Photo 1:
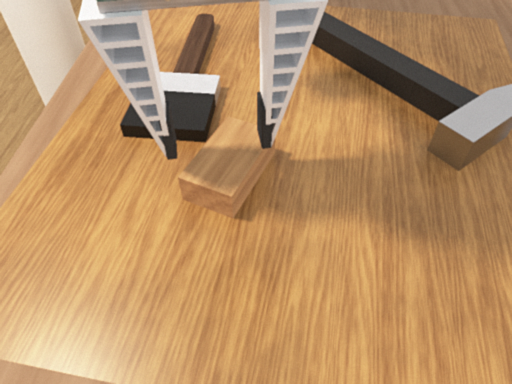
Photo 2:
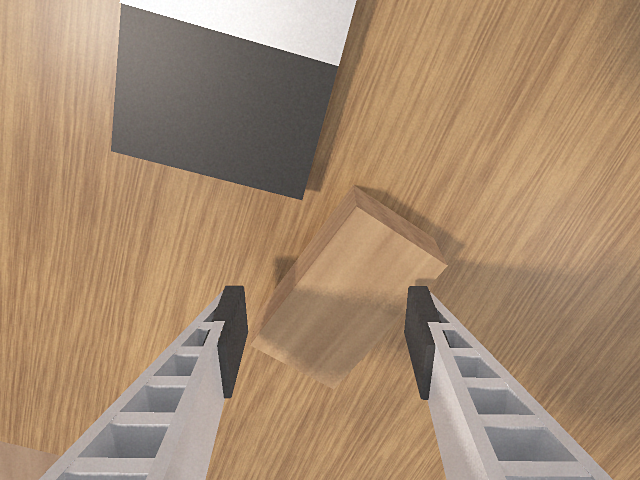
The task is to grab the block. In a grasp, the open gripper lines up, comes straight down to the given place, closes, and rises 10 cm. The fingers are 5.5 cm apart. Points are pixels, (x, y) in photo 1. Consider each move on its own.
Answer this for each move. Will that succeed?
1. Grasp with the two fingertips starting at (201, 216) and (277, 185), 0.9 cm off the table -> No.
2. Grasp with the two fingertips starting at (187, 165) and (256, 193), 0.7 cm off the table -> Yes.
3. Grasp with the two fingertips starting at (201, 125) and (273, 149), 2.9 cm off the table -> No.
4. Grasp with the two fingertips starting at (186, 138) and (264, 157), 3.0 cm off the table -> No.
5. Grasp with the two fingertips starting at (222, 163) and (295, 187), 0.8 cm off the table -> No.
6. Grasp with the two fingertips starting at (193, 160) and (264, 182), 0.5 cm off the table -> Yes.
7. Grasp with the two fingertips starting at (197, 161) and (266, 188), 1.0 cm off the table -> Yes.
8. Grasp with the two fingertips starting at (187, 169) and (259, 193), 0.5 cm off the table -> Yes.
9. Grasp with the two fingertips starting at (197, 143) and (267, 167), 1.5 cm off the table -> Yes.
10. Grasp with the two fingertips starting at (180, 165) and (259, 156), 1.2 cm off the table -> No.
